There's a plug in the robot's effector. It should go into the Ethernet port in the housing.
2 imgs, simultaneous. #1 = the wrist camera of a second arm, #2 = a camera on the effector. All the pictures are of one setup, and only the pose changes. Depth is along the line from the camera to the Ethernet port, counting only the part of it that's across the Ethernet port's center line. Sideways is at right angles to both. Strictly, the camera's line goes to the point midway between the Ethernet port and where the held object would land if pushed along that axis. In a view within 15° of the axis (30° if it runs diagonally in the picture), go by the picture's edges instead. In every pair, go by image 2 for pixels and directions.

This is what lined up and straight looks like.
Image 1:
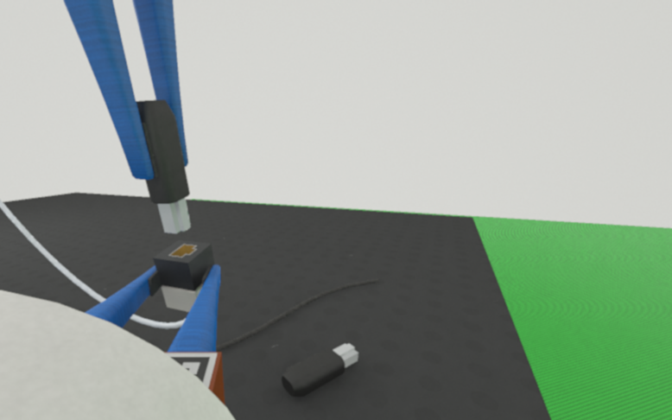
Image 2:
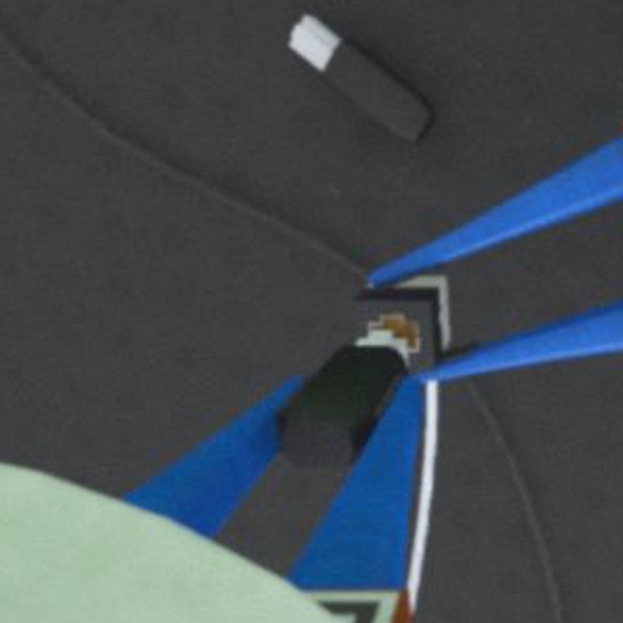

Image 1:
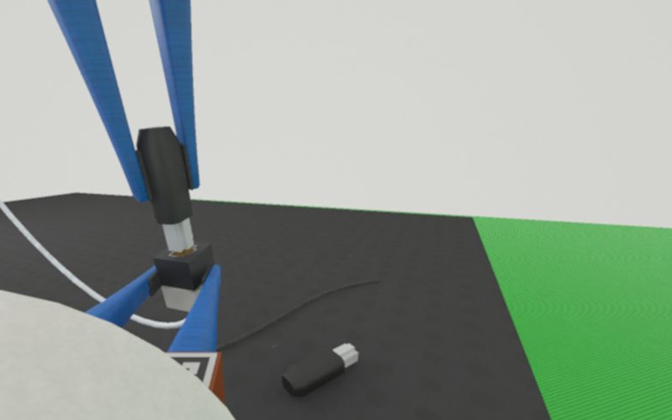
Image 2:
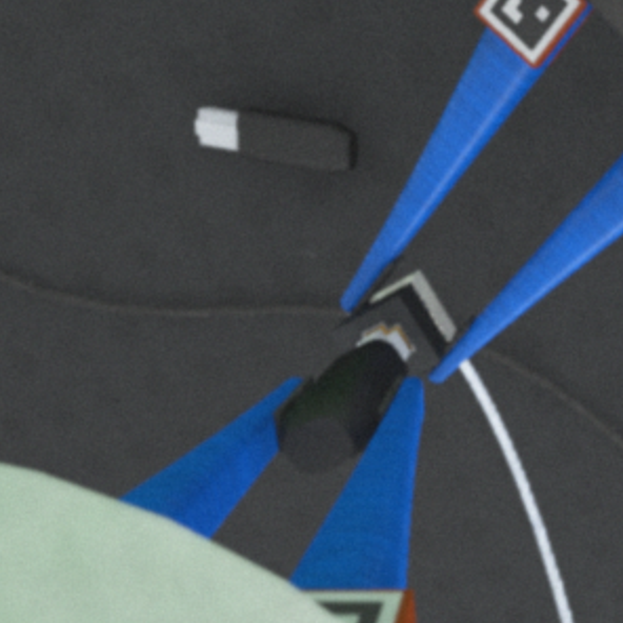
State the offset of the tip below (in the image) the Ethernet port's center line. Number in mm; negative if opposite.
0.1
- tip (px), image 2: (384, 351)

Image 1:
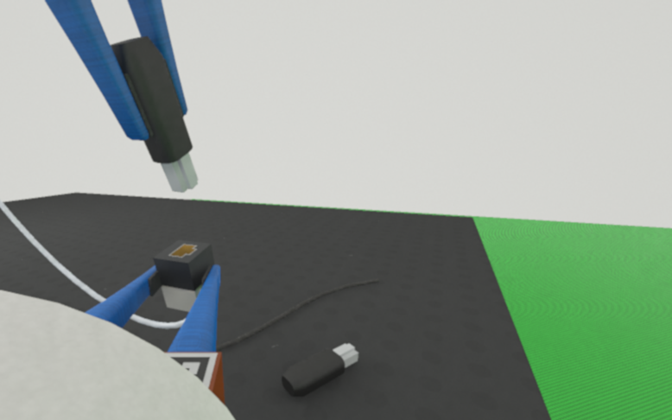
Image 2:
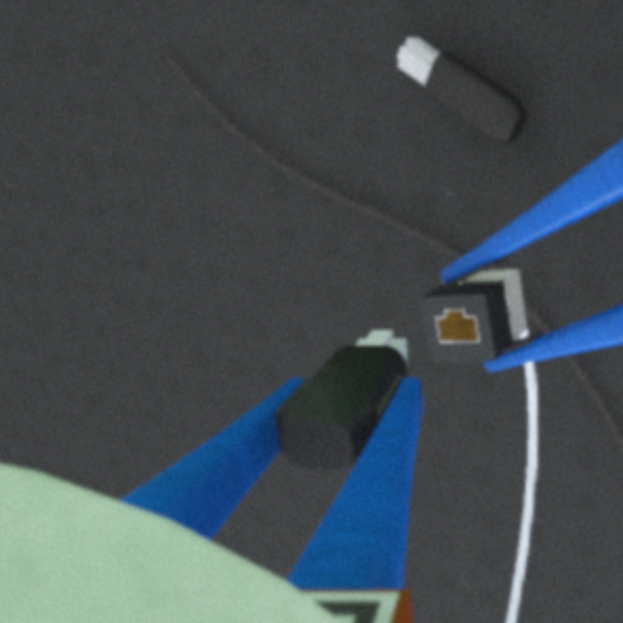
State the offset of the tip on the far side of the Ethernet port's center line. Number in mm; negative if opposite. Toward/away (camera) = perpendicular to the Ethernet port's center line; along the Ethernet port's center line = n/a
2.7
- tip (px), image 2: (384, 351)

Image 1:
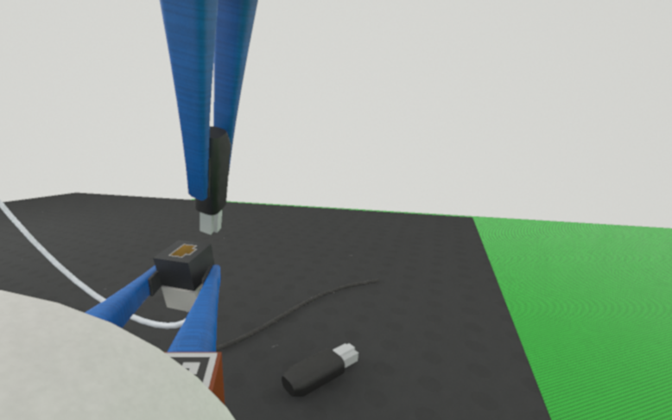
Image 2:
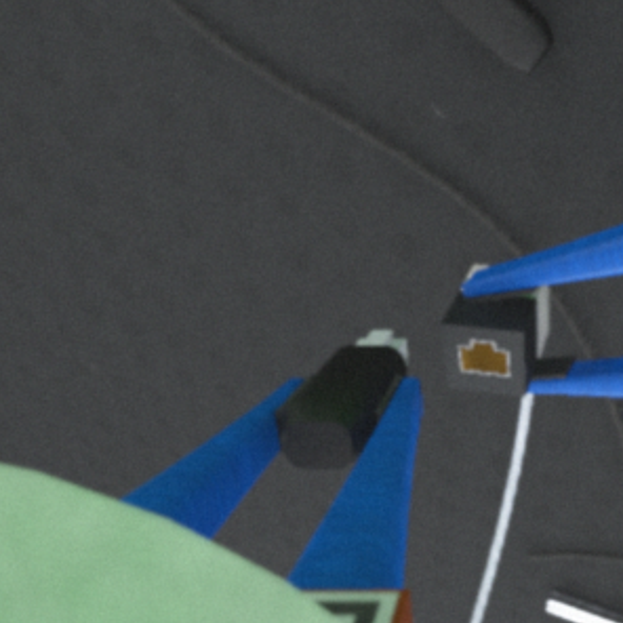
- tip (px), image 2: (384, 351)
